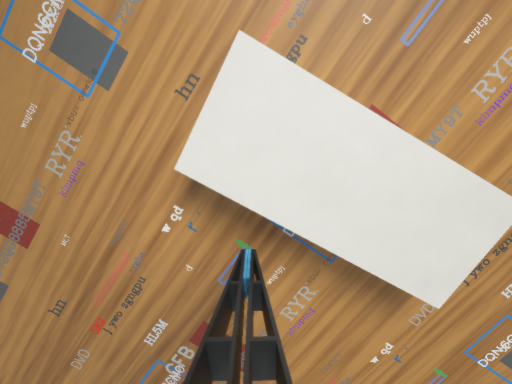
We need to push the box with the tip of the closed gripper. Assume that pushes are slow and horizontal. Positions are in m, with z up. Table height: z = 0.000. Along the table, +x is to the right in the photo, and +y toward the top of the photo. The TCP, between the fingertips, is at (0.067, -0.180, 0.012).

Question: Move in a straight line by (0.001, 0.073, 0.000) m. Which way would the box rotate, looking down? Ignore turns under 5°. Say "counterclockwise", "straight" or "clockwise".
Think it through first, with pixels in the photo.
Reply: The push goes from (248, 258) to (249, 138).
In the photo, it goes mostly up.
The center of mass is at (343, 183).
The push's line passes left of the center of mass.
Pushing up, left of the center of mass, turns it clockwise.
Answer: clockwise
